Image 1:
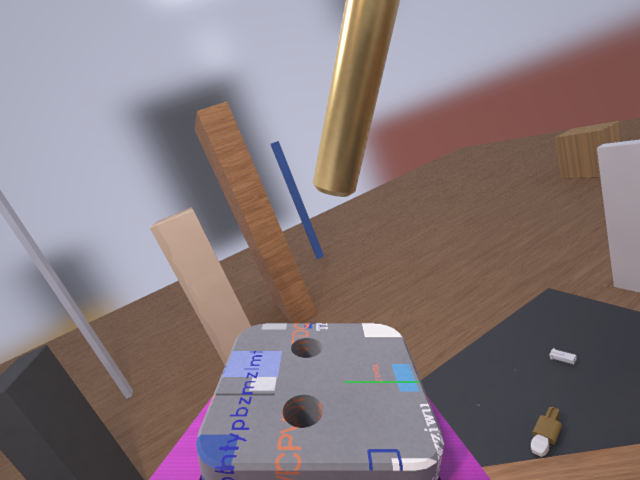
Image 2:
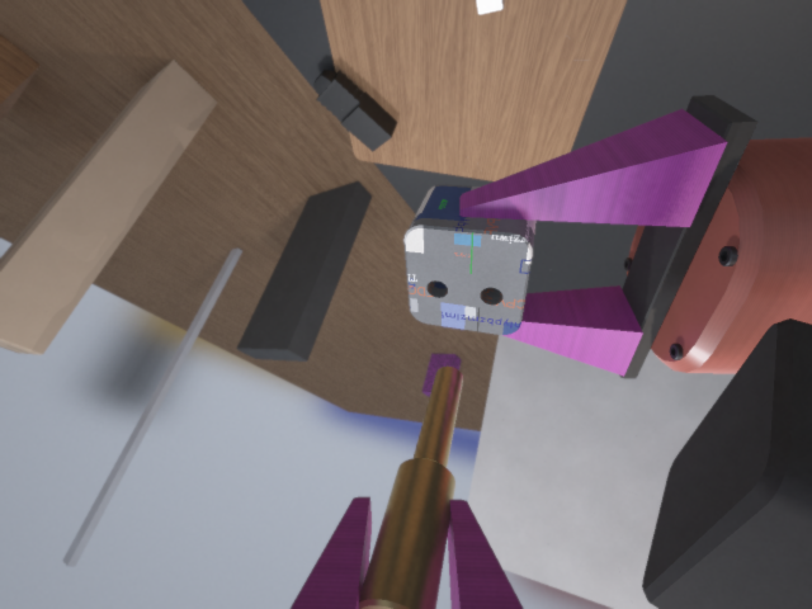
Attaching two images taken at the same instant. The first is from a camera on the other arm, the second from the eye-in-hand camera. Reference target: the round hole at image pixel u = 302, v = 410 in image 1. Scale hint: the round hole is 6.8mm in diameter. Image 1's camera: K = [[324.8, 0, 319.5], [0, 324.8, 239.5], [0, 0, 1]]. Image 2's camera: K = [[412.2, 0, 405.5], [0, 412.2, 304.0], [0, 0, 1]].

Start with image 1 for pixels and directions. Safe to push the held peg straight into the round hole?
Not yet. Tilt the held peg's back end 11 deg left and 3 deg away from the camera, pivoting on its tip. Move the held peg 4.9 mm left and 5.2 mm towards the camera. Then guide it straight in.
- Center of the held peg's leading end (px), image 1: (333, 191)
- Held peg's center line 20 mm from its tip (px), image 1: (365, 38)
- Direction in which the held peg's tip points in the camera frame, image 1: [-0.19, 0.91, 0.36]
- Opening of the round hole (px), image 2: (491, 296)
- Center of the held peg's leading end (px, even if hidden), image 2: (450, 375)
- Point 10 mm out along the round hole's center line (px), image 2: (486, 318)
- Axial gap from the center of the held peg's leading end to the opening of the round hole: 35.9 mm
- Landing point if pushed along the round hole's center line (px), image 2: (474, 281)
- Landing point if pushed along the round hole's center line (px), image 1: (330, 386)
